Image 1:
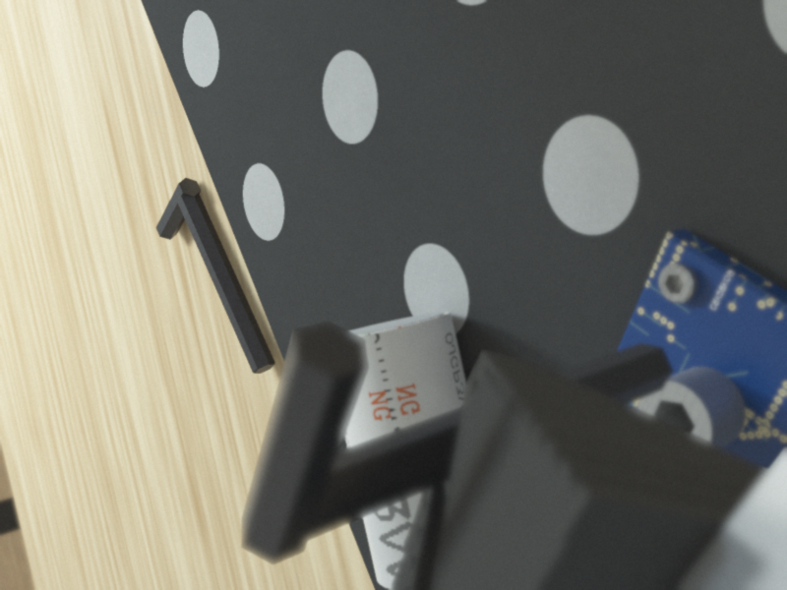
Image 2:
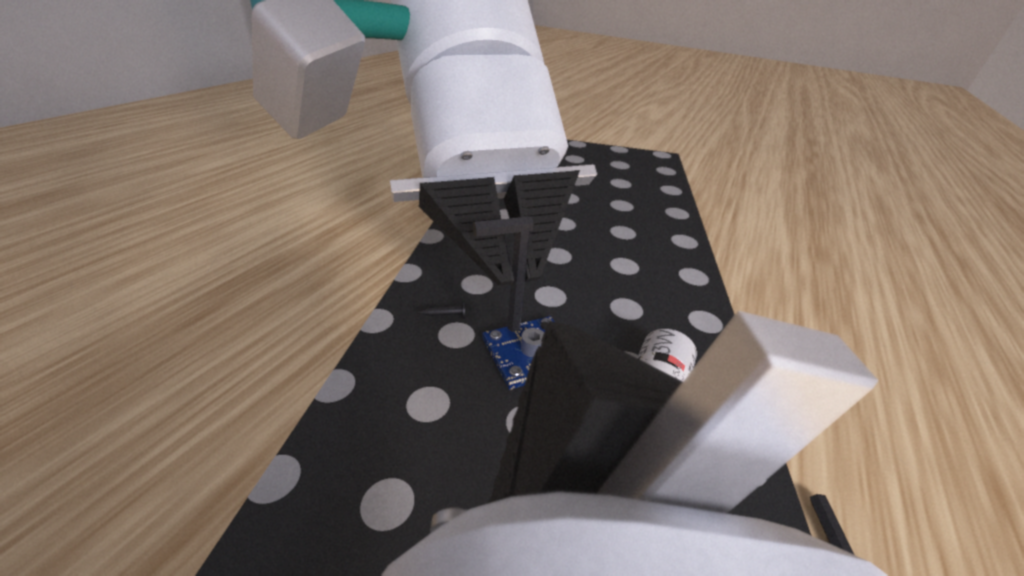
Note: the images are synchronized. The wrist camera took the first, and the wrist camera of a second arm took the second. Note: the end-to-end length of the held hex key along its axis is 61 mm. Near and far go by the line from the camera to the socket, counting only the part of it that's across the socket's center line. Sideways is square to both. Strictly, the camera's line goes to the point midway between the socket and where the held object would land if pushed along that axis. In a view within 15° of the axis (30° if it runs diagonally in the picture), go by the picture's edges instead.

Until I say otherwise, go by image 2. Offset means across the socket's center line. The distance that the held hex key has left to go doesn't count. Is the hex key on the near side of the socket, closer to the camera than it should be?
Yes
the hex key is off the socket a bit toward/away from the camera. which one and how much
toward, 7.2 mm
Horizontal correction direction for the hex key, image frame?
right
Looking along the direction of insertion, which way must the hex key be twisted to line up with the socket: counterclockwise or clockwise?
counterclockwise
